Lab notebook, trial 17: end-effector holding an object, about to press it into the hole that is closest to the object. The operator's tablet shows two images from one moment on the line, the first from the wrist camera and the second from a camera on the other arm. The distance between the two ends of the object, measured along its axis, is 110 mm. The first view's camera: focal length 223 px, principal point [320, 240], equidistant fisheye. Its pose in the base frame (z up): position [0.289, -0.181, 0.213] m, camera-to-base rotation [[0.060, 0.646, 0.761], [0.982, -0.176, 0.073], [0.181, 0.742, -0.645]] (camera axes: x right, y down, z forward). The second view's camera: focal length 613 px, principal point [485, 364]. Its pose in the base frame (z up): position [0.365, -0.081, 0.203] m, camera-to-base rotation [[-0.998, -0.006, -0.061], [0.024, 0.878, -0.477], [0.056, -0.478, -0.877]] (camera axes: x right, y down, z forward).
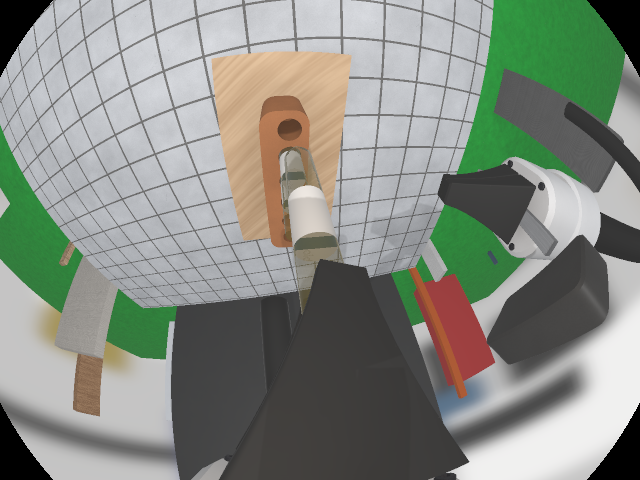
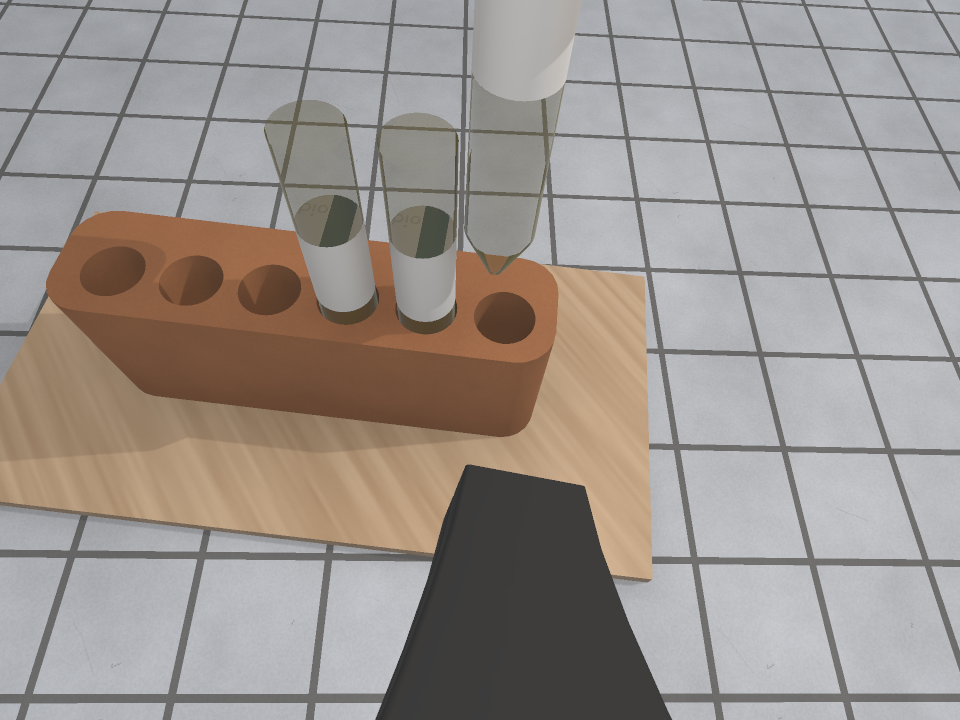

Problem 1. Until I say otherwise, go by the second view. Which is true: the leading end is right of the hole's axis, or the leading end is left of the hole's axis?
left

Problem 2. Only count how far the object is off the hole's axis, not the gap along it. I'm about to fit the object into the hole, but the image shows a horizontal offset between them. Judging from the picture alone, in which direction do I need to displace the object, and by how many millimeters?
Right, 4 mm.

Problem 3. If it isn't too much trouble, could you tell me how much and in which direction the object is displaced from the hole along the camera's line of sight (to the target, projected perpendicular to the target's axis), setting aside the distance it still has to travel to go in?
2 mm toward the camera

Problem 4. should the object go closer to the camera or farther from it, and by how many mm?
farther from the camera, 2 mm

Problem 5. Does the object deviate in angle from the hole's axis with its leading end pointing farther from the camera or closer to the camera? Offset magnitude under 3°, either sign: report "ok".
ok

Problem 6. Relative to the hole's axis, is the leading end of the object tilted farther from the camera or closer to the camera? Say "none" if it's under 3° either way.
none
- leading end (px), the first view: [296, 149]
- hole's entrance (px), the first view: [289, 129]
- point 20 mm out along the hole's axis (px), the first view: [291, 140]
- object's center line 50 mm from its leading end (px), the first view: [305, 194]
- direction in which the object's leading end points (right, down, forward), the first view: [-0.17, -0.74, 0.65]
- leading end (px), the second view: [495, 268]
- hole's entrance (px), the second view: [504, 317]
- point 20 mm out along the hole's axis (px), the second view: [511, 275]
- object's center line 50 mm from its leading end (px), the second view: [516, 94]
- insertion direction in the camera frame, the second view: [-0.06, 0.48, 0.88]
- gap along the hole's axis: 25 mm
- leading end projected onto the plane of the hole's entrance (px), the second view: [488, 322]
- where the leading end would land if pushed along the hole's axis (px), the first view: [292, 135]

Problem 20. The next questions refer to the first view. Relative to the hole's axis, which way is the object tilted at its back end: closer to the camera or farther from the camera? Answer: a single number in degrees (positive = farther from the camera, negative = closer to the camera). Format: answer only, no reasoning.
0
